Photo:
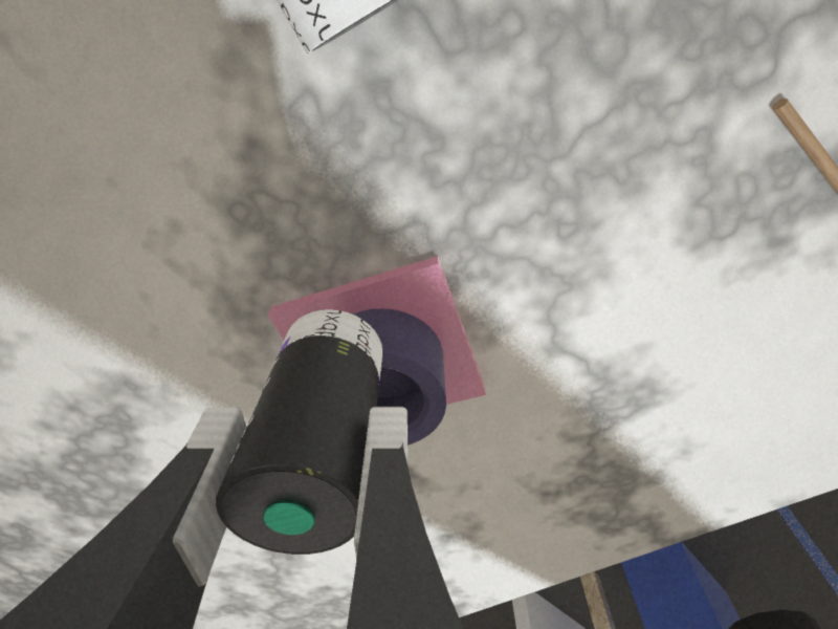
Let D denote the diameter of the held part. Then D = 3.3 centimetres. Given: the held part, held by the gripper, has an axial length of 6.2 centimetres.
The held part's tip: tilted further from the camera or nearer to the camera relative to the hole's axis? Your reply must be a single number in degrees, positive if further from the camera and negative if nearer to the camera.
2

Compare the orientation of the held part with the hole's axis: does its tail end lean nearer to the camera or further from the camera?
nearer

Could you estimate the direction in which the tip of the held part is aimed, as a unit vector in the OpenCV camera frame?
[0.00, -0.52, 0.85]

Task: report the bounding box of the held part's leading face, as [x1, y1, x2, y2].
[285, 309, 382, 386]

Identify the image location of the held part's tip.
[334, 350]

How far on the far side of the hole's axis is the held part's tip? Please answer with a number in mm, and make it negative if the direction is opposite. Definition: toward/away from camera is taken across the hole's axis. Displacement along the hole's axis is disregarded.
-26

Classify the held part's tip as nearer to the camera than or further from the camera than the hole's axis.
nearer

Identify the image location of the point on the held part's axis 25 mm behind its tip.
[320, 401]

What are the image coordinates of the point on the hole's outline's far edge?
[372, 434]

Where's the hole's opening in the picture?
[379, 405]

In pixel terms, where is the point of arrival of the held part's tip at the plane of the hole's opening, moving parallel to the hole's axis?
[335, 345]

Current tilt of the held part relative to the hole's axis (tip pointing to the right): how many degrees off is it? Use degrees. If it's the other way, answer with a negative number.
0

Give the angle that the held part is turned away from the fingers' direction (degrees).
2

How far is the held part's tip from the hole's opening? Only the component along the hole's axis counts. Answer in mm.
2 mm

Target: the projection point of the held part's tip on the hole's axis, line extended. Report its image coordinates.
[378, 409]

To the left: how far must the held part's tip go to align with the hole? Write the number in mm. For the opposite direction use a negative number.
-19

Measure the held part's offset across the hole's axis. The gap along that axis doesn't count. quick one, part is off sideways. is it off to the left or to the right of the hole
to the left
